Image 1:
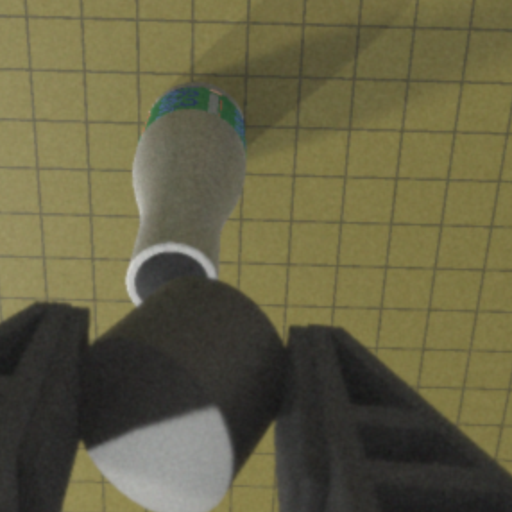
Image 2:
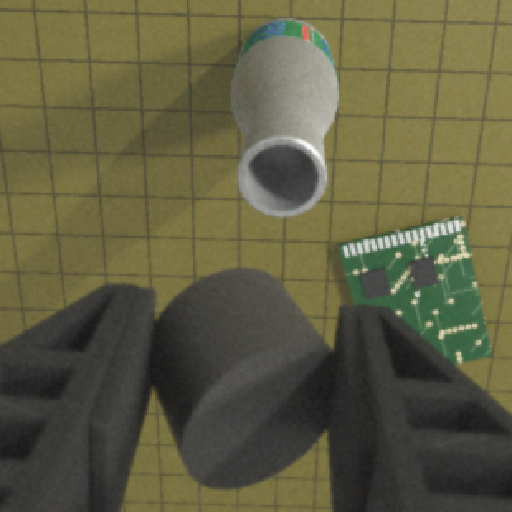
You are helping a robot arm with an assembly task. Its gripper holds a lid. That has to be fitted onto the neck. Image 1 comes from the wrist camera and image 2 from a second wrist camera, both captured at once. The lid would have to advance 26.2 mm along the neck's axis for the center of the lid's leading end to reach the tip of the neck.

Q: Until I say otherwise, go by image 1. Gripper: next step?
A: Swing the lid's tail end 28 deg to the right, pivoting on its leading end. Shift the lid 6.5 mm to the left and 9.3 mm away from the viewer. Then push it straight on.
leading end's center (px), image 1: [214, 352]
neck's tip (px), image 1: [172, 284]
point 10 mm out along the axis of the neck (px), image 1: [165, 324]
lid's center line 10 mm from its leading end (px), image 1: [167, 404]
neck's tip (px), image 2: [282, 178]
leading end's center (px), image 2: [220, 332]
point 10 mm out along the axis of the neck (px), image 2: [281, 209]
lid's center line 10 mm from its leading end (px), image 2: [252, 390]
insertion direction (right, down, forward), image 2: [0.01, -0.33, 0.94]
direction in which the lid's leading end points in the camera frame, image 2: [-0.45, -0.36, 0.82]
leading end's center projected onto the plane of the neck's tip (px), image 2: [236, 225]
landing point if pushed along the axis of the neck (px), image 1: [219, 236]
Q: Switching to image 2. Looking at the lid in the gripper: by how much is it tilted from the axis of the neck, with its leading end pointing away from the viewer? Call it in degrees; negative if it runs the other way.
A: -1
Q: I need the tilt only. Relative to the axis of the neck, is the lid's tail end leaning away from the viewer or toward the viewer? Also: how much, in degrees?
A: away, 1 deg
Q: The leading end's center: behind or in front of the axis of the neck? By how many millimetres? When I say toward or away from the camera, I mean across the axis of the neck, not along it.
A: behind, 9.3 mm
